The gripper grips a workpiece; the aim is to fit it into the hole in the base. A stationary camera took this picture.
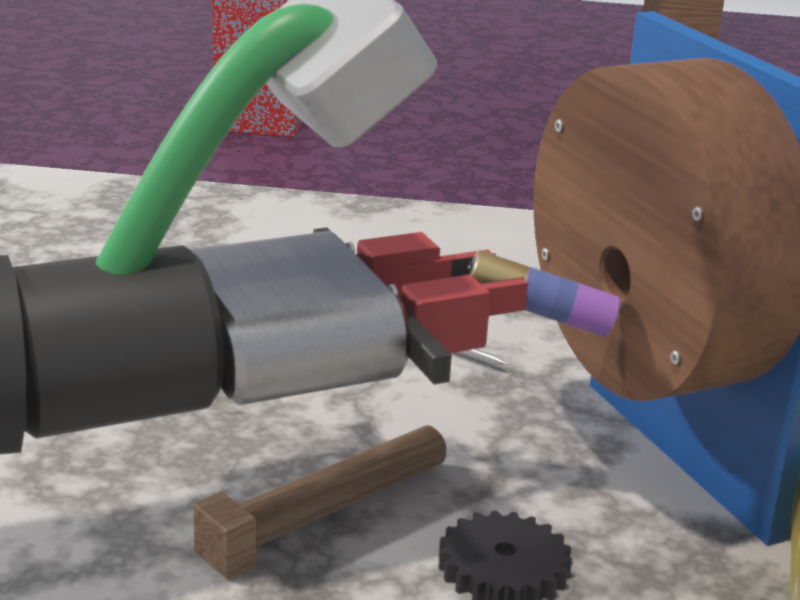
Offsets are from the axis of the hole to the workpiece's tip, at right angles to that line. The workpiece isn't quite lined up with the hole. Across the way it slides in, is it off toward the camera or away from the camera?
toward
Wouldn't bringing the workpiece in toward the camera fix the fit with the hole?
No
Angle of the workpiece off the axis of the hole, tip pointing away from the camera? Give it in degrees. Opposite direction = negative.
-18
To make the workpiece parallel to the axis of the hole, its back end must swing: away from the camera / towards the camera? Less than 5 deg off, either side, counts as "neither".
towards
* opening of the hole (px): [614, 274]
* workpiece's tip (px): [612, 317]
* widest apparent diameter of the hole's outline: 51 px
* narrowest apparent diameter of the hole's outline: 27 px
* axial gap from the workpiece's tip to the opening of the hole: 6 mm
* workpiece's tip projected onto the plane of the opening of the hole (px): [626, 314]
